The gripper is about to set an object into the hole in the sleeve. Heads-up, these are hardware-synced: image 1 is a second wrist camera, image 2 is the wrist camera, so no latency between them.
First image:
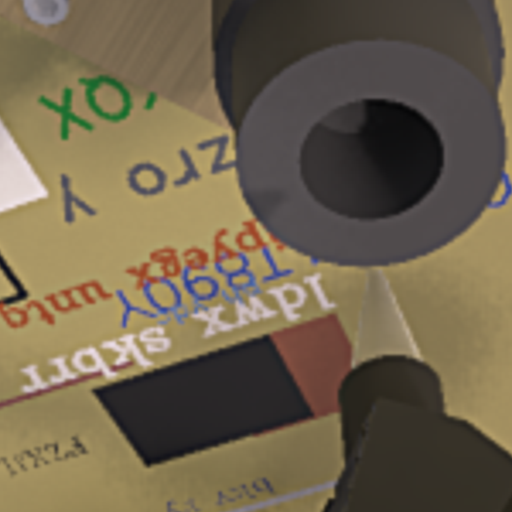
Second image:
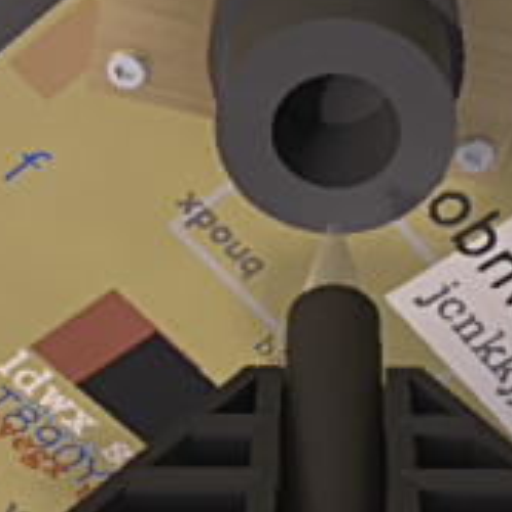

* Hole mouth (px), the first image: (372, 161)
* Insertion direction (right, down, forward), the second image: [-0.01, -0.70, 0.71]
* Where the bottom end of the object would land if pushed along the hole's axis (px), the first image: (360, 157)

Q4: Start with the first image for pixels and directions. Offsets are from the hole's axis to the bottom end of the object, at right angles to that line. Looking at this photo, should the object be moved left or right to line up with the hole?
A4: It should be moved right.

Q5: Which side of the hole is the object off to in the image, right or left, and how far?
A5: Left, 1.1 mm
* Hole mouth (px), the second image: (335, 133)
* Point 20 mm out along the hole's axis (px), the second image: (335, 227)
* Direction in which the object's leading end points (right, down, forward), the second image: [-0.01, -0.70, 0.71]
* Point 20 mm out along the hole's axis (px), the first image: (388, 287)
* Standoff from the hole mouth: 18.5 mm
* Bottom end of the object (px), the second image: (334, 229)

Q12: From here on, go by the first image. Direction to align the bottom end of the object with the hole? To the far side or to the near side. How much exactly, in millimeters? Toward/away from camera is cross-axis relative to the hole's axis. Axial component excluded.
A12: Far side, 0.7 mm

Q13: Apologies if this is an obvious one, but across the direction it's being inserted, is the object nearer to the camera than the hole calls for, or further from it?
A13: nearer
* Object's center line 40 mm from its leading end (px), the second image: (332, 481)
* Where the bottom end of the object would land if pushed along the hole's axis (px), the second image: (334, 142)

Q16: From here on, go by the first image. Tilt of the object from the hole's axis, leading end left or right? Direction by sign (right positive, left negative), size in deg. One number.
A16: 0
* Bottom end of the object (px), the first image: (375, 273)
